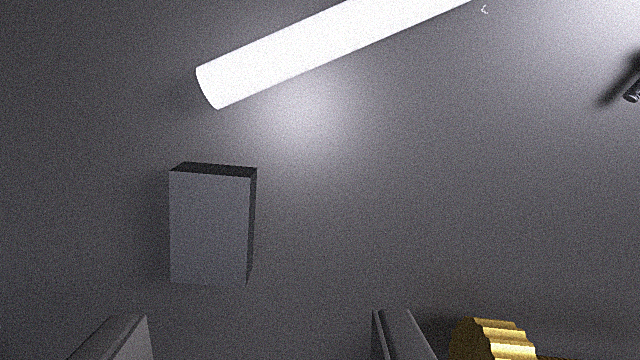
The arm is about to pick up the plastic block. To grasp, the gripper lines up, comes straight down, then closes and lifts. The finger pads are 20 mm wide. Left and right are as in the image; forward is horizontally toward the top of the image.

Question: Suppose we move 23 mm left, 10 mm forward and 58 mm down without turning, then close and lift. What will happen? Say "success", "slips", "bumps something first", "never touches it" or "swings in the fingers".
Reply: success
